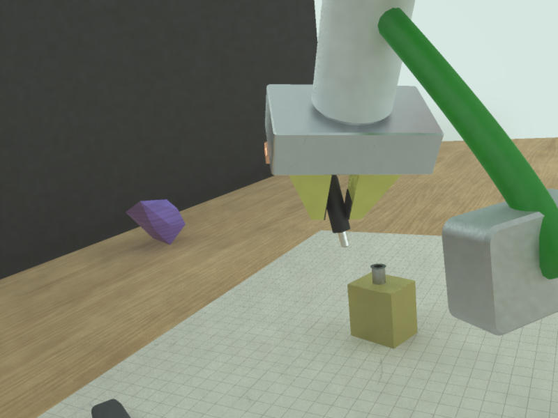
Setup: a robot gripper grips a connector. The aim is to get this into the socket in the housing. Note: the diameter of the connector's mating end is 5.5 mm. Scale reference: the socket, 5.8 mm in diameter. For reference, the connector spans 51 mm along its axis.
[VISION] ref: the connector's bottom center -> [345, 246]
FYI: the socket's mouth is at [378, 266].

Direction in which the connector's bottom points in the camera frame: [0.25, 0.96, 0.13]
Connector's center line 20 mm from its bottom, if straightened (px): [343, 216]
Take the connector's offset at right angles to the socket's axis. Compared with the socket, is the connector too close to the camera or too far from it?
Too close
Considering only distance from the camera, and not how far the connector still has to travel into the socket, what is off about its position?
It is too close to the camera
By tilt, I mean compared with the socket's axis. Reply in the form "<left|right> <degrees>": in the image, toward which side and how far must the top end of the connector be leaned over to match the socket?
right 10
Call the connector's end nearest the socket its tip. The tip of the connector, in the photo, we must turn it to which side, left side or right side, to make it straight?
left
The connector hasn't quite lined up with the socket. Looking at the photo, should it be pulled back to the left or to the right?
It should be pulled back to the right.
